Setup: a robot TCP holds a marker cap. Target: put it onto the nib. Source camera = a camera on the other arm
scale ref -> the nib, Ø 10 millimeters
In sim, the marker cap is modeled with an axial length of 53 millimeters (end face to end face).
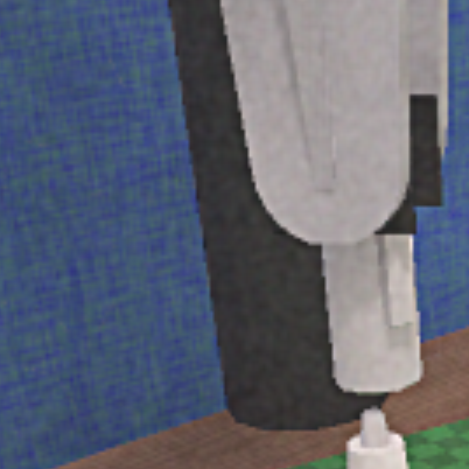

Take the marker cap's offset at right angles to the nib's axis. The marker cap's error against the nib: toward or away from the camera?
Away
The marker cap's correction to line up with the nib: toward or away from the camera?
Toward
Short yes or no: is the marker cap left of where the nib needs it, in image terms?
No
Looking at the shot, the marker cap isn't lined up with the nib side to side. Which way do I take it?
Left
